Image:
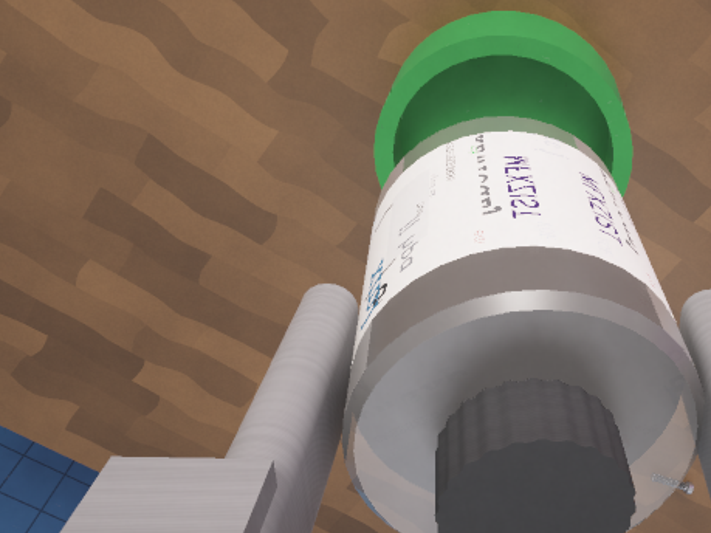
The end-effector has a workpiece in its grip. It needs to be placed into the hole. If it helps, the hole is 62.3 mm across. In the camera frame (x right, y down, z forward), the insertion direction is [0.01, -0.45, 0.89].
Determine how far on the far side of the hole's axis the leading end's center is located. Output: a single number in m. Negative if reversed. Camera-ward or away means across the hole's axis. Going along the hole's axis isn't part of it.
-0.0017

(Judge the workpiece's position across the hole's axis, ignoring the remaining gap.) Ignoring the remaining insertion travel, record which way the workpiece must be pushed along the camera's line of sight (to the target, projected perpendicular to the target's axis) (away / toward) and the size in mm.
Away, 1.7 mm

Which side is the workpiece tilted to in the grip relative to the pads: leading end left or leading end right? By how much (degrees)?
Left, 5.6°

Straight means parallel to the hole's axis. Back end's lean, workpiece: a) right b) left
a

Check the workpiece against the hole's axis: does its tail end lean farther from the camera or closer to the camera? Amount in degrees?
Closer, 0.5°
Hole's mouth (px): x=503, y=160
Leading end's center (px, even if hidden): x=499, y=226
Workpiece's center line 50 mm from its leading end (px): x=517, y=370
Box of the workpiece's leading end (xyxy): [384, 121, 612, 318]
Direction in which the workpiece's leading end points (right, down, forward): [-0.08, -0.45, 0.89]
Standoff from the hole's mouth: 0.0388 m
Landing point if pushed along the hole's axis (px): x=503, y=155
